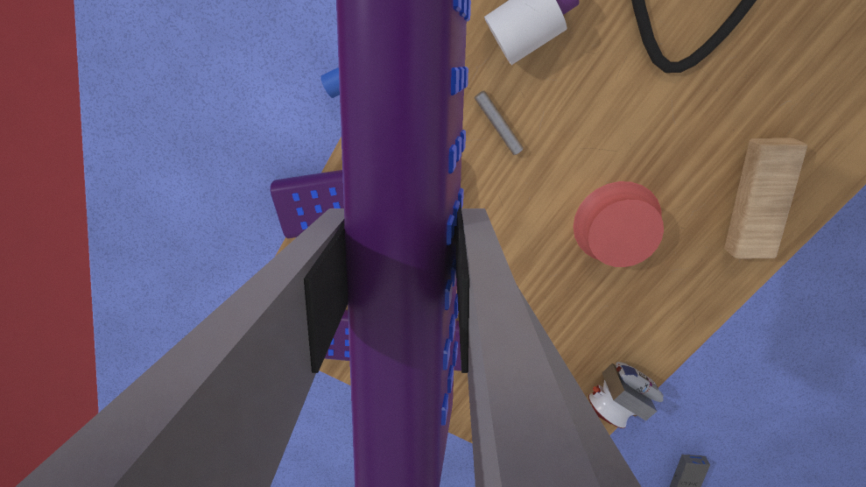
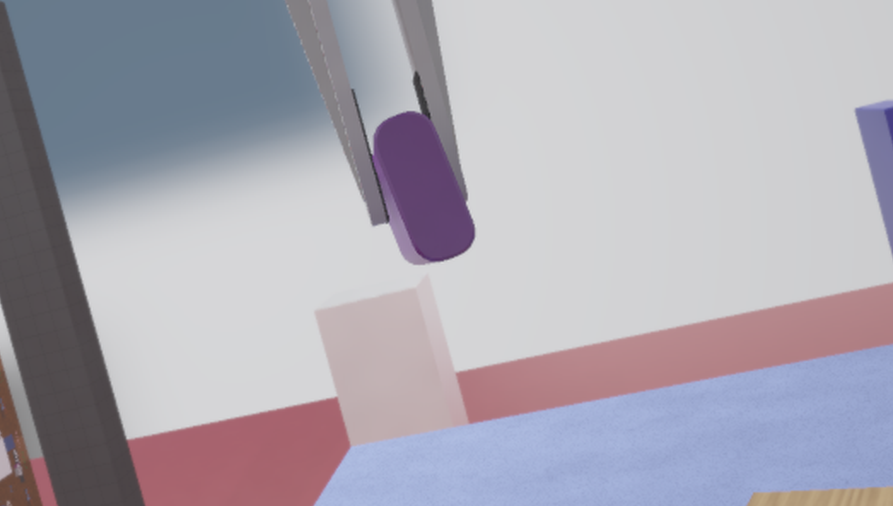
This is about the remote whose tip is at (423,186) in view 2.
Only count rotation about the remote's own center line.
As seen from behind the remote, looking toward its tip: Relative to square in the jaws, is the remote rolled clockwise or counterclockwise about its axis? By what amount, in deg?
clockwise, 6°

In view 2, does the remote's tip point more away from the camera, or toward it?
toward

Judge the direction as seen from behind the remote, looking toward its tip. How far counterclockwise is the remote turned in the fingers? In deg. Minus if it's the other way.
-6

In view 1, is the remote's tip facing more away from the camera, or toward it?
away

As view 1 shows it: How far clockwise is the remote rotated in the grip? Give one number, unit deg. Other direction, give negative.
+6
